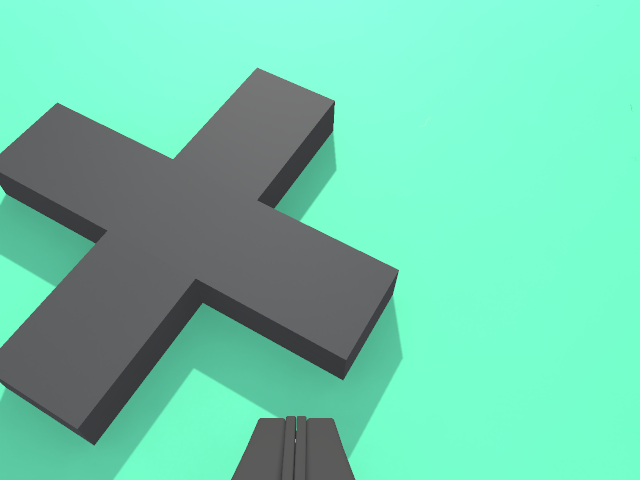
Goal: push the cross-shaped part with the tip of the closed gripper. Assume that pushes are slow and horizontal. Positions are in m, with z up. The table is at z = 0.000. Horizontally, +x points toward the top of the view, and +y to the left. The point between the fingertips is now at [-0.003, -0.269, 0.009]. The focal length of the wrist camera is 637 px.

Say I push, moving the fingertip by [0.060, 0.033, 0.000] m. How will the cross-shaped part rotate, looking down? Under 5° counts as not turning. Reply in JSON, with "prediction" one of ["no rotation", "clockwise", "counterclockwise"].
{"prediction": "no rotation"}

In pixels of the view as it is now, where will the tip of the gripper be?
[178, 222]
